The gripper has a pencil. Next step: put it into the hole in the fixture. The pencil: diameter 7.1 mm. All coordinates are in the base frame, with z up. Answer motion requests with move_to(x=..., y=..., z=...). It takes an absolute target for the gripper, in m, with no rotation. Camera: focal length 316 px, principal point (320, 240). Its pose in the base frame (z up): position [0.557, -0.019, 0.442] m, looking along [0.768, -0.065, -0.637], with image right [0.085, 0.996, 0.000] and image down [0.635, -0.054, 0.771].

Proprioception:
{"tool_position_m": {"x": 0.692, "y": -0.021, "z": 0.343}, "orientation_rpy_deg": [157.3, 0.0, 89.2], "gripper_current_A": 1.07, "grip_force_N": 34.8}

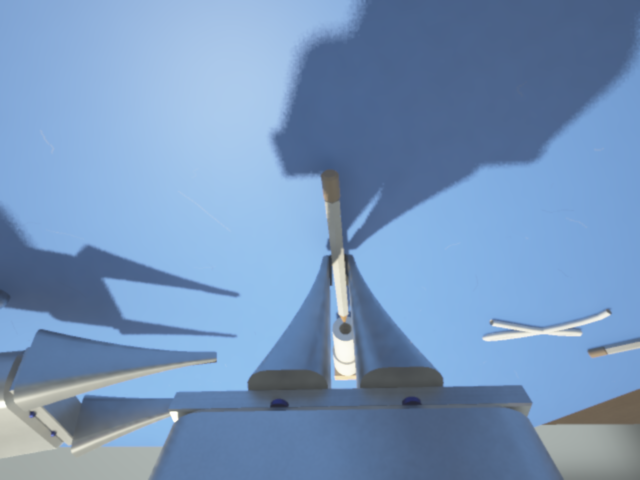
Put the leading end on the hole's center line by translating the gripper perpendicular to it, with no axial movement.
move_to(x=0.692, y=-0.021, z=0.345)

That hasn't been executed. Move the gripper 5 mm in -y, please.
move_to(x=0.692, y=-0.026, z=0.343)
